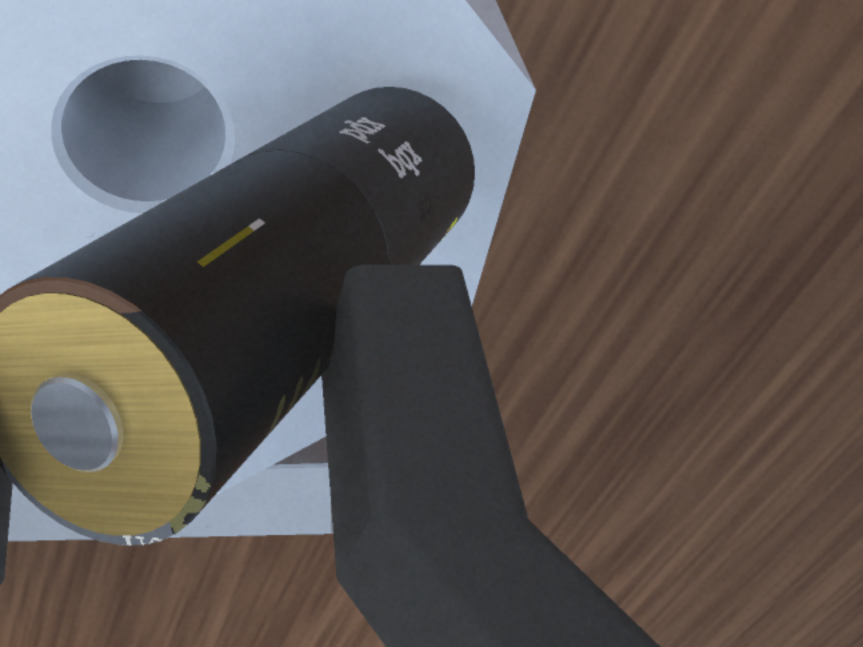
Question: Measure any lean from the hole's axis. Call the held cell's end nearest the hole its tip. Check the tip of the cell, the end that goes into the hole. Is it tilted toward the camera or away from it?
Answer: Away from it

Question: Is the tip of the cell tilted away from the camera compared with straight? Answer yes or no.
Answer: yes

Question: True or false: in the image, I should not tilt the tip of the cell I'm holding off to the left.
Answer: False

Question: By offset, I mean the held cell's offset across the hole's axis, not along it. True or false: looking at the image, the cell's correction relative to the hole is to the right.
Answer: False

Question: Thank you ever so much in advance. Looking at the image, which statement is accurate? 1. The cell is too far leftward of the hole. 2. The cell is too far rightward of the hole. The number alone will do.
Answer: 2
